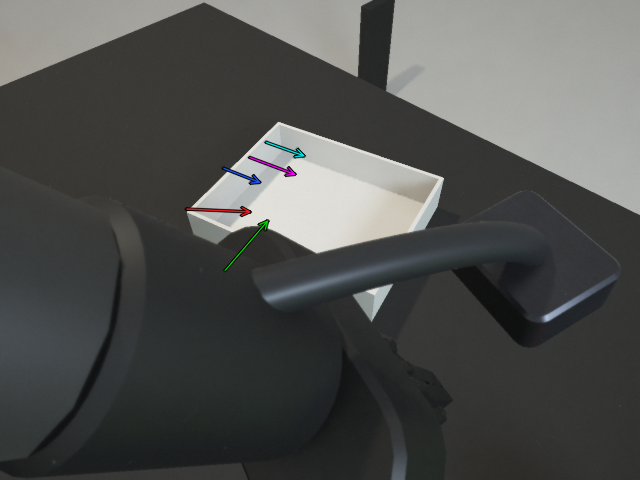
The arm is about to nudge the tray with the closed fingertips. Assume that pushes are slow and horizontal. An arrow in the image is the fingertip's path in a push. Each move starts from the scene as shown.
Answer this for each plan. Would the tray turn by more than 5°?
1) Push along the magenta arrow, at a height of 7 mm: Yes.
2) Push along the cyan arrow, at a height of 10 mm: Yes.
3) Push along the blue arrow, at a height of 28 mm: No.
